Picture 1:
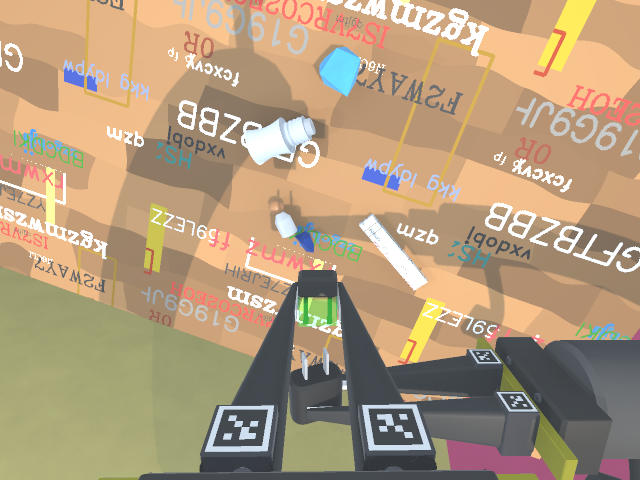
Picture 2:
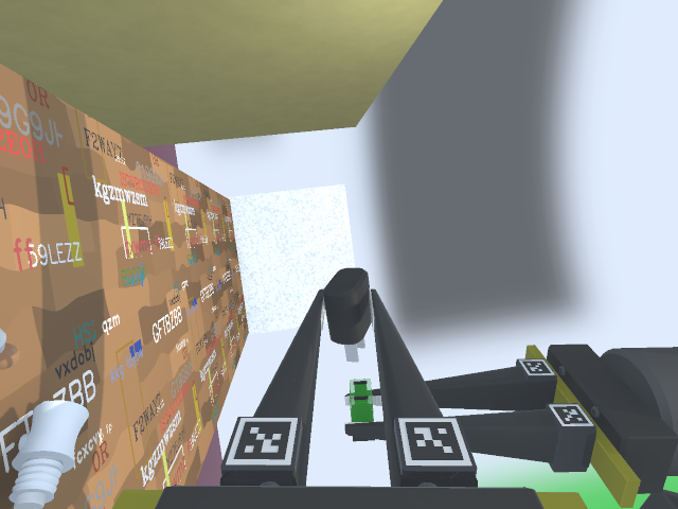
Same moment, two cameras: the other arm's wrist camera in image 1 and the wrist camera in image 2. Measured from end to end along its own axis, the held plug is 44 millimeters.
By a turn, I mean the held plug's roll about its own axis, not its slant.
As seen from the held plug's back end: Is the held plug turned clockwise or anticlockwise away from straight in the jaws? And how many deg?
clockwise, 18 degrees
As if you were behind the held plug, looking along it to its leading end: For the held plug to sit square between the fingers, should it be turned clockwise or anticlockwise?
anticlockwise
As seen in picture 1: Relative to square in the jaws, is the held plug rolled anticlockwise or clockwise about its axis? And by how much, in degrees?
anticlockwise, 18 degrees
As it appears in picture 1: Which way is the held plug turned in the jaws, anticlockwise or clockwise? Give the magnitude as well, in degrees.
anticlockwise, 18 degrees
